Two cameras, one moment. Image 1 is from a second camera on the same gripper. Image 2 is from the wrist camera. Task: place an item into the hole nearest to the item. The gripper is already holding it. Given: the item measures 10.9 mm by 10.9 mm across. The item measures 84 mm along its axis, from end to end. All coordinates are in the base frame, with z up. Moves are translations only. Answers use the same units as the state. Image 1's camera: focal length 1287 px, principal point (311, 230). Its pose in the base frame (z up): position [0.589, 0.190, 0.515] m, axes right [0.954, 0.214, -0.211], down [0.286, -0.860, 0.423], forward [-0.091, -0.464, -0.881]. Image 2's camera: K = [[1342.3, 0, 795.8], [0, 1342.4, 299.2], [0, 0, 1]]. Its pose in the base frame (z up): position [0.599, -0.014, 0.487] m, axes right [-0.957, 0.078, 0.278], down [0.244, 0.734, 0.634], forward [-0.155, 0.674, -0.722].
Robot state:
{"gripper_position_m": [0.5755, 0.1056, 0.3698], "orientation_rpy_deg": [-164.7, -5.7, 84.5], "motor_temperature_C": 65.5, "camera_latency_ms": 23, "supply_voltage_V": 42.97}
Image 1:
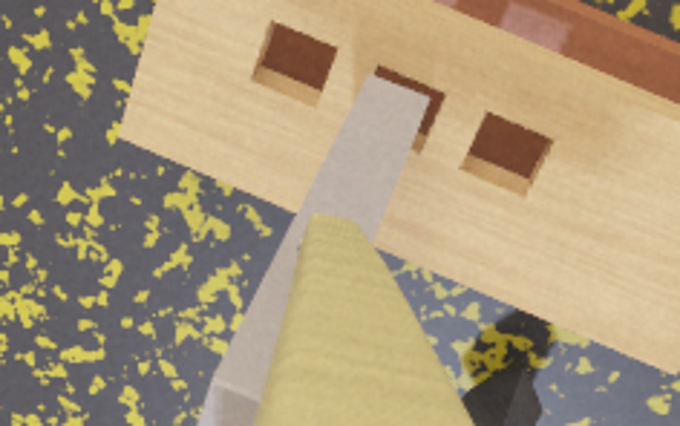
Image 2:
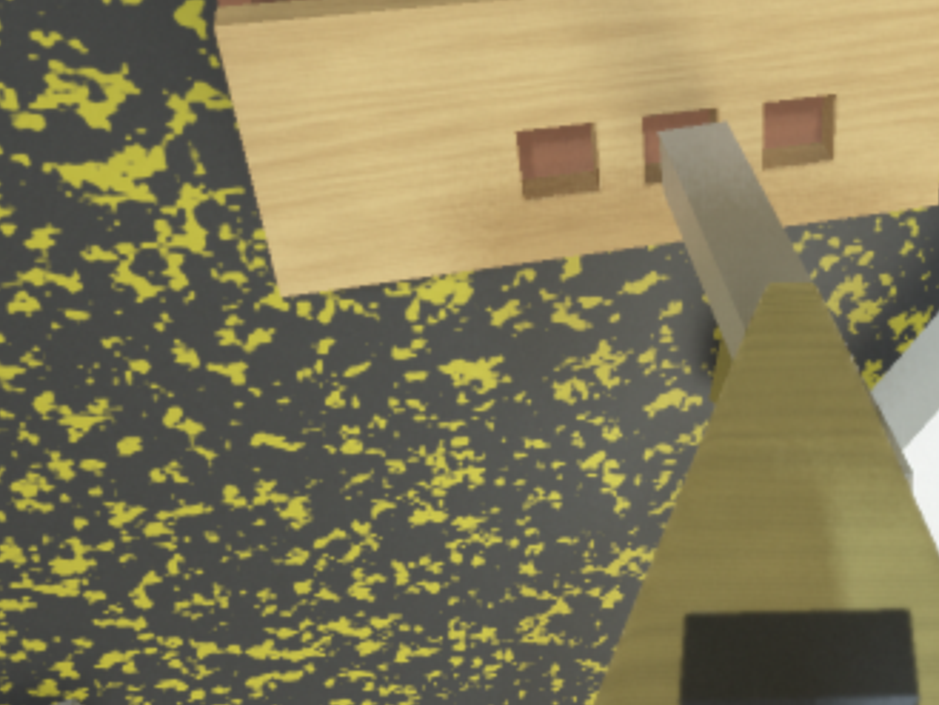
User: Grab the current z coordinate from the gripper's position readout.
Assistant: 0.3698 m
